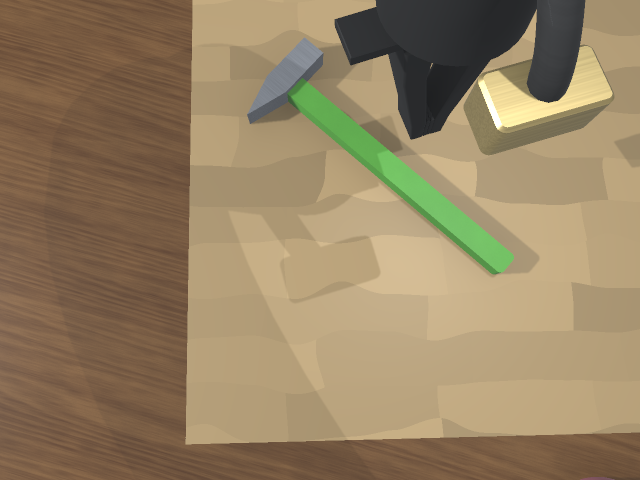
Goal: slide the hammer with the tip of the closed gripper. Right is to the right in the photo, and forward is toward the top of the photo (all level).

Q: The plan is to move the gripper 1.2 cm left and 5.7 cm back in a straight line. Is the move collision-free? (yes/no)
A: yes
